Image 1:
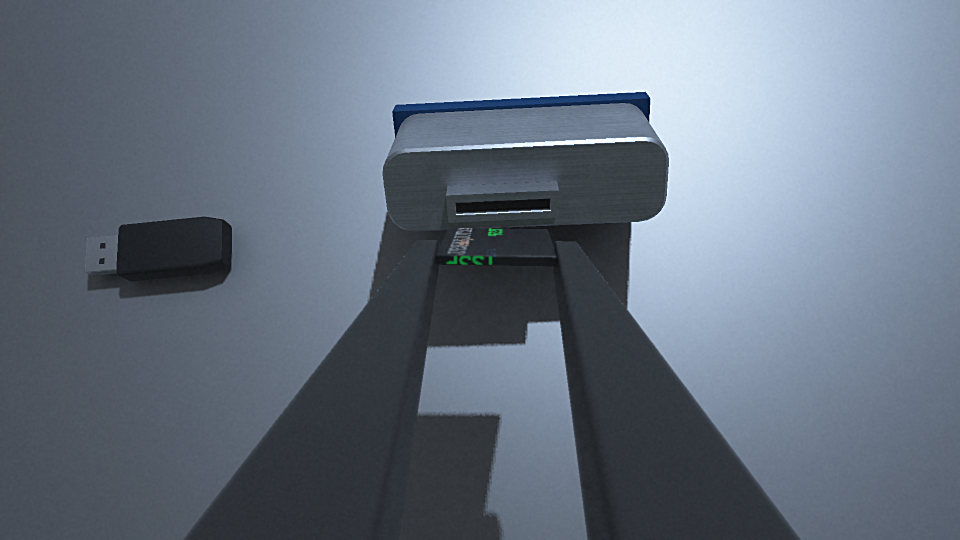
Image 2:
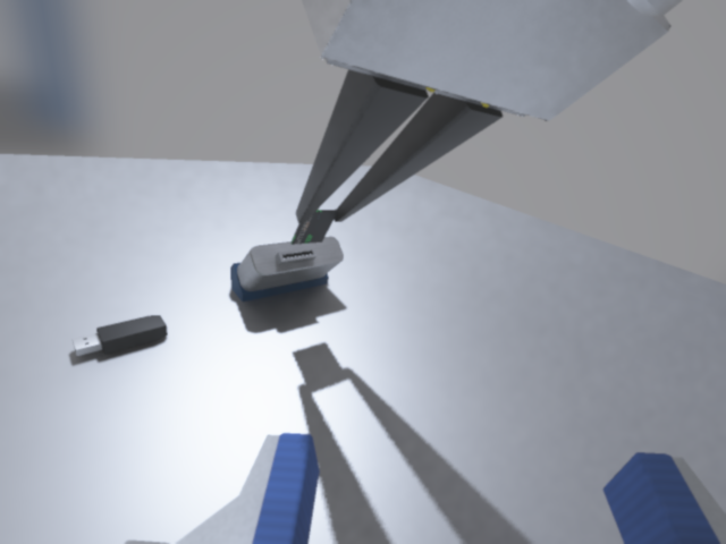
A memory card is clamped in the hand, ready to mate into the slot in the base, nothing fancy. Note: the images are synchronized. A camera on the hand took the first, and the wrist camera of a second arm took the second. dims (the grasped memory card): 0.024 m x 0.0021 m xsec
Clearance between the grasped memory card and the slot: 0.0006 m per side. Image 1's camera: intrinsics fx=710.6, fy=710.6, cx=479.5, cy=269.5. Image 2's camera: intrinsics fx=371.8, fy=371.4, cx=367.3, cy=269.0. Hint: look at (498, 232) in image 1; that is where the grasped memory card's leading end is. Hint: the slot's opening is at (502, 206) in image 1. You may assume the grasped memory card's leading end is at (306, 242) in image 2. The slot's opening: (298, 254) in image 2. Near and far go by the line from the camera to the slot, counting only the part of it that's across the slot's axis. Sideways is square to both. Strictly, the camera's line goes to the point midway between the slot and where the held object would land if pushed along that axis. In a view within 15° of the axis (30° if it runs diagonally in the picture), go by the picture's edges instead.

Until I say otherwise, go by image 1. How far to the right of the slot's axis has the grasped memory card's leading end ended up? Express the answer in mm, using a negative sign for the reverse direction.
-1.2

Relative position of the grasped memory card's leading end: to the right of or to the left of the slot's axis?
Left

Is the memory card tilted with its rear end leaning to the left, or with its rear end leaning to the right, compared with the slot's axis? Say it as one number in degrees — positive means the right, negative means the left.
-1

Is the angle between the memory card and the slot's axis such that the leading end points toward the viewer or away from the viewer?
Away

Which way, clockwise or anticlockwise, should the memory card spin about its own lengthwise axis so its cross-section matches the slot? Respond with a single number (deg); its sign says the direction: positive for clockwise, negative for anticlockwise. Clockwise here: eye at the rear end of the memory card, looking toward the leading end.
-3

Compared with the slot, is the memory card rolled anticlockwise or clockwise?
Clockwise

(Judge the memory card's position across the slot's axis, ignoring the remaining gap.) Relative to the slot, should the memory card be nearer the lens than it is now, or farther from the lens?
Farther

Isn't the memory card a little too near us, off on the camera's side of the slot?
Yes
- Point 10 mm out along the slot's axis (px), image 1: (503, 222)
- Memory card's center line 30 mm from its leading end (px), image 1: (495, 258)
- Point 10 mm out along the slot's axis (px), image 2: (303, 248)
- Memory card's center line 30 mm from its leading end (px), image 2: (321, 212)
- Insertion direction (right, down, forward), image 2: [-0.53, 0.37, 0.76]
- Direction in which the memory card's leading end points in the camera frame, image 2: [-0.42, 0.60, 0.68]
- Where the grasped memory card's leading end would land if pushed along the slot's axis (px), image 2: (296, 253)
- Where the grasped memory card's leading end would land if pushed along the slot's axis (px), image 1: (498, 203)

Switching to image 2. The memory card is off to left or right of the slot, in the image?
Left

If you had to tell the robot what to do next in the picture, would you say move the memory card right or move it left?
I'd say move it right.
